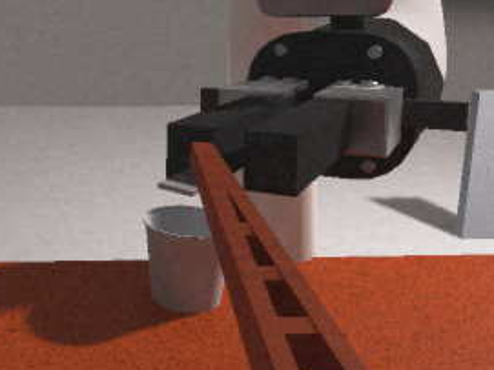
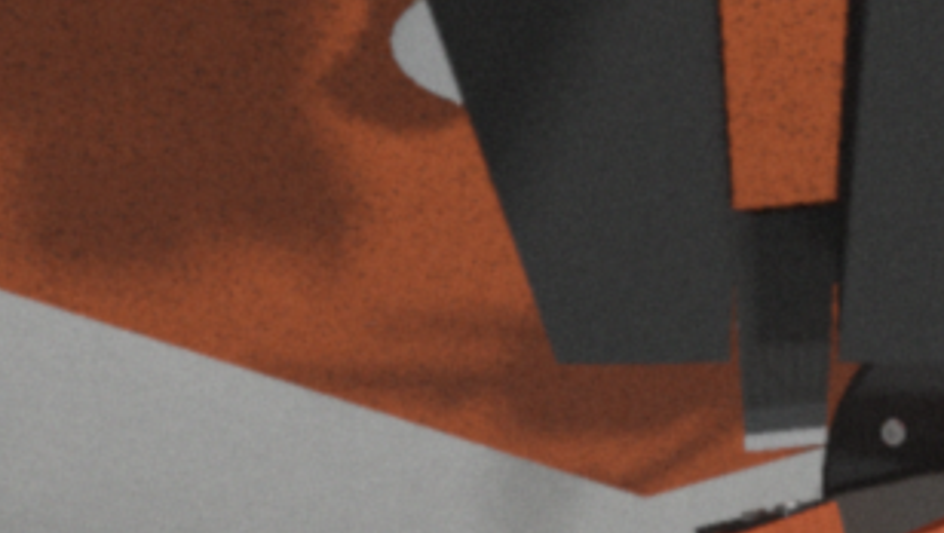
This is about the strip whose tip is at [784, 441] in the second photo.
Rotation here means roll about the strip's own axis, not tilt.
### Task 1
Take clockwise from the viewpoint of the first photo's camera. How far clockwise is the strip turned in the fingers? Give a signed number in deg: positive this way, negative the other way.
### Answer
6
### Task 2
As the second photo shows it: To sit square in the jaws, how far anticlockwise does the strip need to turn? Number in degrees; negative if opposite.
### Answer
-6
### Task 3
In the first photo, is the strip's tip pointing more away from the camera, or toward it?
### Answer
Toward
